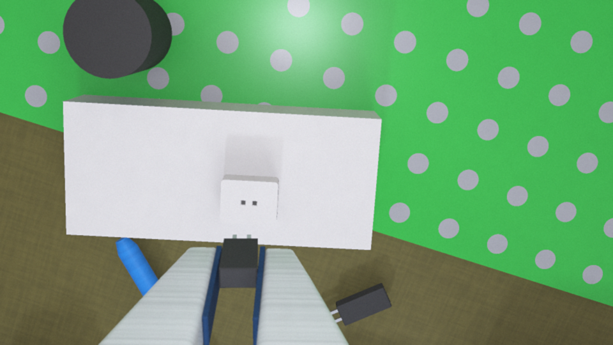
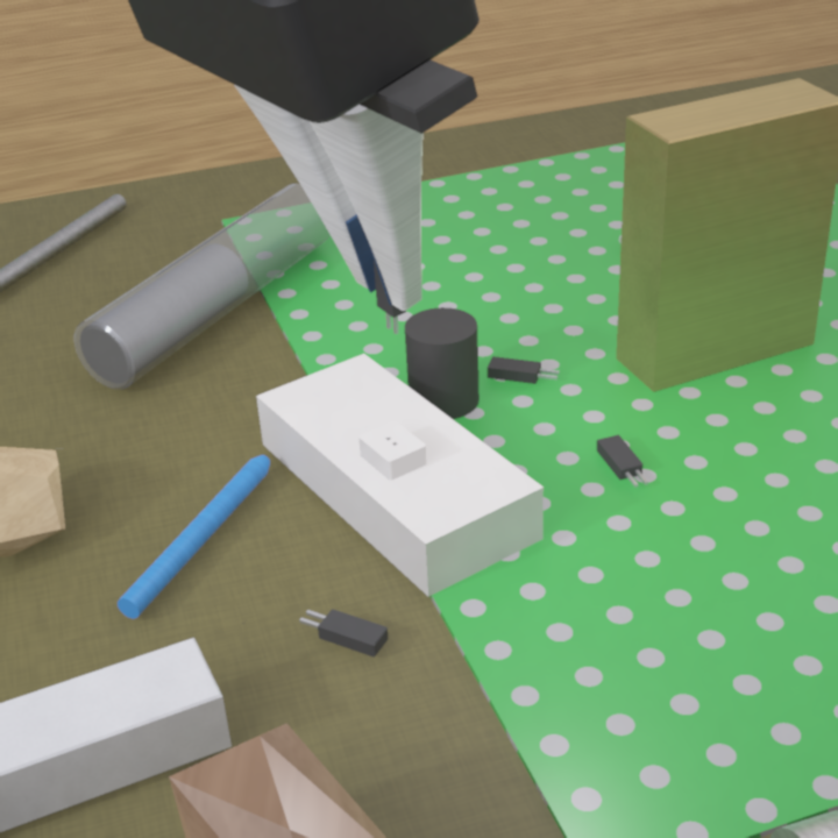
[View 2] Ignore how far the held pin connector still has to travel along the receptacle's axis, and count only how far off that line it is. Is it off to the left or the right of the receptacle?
right

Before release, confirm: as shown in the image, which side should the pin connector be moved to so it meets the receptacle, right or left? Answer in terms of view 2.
Left

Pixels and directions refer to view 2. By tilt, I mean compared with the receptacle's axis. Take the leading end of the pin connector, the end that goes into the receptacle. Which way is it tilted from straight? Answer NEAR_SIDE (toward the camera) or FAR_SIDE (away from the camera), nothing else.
FAR_SIDE

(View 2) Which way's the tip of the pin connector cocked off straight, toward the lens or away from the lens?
Away

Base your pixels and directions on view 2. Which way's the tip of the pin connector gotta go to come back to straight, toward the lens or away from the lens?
Toward
